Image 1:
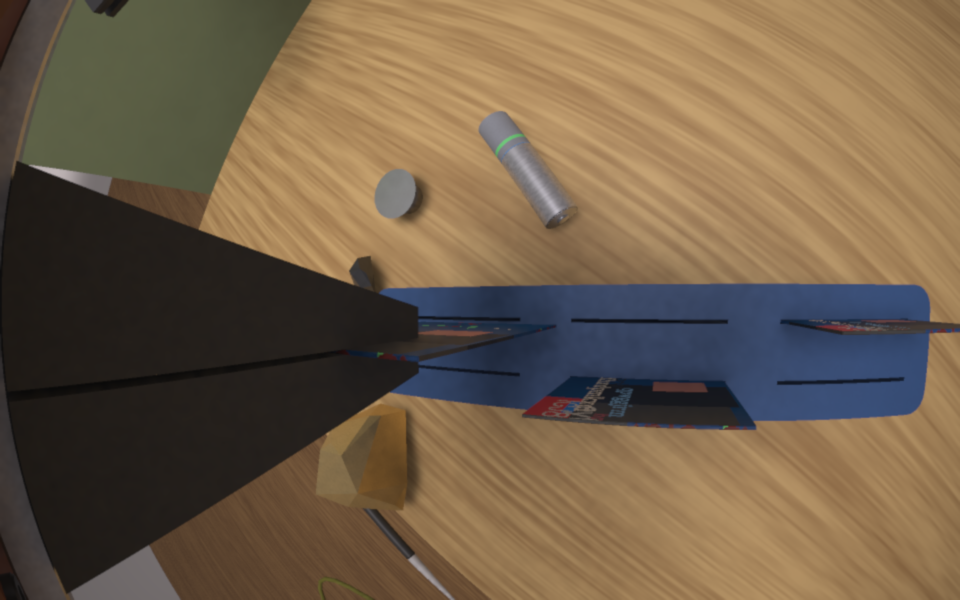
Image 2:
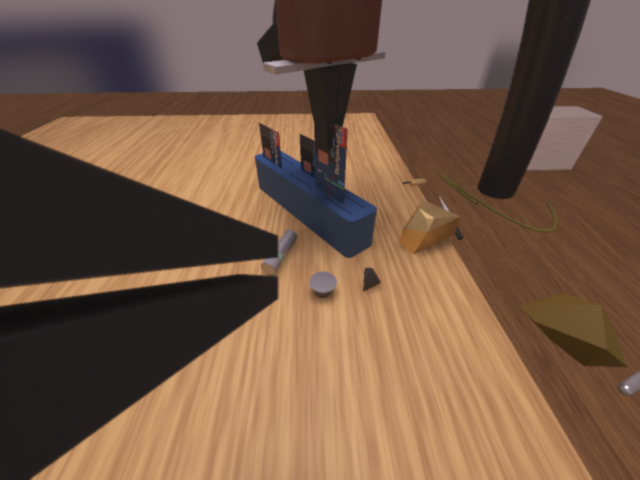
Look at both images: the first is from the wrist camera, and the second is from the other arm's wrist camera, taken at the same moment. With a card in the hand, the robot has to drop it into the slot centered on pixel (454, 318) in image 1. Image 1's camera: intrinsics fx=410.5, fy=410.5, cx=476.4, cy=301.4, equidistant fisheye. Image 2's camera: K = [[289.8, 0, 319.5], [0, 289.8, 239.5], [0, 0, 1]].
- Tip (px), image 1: [484, 324]
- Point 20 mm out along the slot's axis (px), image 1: [426, 320]
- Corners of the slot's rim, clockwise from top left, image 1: [399, 315], [518, 317], [518, 321], [399, 318]
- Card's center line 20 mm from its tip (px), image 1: [459, 327]
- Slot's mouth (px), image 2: [335, 203]
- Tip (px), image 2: [329, 195]
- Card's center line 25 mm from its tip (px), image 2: [329, 176]
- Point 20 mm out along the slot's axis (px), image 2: [336, 188]
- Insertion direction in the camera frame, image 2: [0.00, 0.77, 0.64]
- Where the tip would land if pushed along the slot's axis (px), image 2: [328, 198]
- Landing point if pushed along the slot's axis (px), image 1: [489, 323]
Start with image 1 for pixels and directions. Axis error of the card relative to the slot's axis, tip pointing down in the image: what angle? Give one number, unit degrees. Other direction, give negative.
0
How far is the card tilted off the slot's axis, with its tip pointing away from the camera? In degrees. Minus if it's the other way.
+1
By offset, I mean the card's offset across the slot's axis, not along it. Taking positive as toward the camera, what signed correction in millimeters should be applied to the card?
-15 mm
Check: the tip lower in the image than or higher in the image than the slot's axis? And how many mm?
3 mm lower
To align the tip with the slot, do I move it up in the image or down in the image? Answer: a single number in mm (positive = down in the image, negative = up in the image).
-3
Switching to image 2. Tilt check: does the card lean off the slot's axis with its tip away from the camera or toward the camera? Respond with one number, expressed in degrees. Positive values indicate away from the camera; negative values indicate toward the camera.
-1
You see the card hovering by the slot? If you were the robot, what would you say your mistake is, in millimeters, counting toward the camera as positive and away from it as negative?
-12 mm
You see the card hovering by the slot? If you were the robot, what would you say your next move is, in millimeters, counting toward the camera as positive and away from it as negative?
+12 mm
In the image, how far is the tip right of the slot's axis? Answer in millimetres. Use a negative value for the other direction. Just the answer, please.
-8
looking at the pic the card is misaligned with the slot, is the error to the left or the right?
to the left
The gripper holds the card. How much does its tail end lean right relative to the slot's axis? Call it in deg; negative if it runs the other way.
0
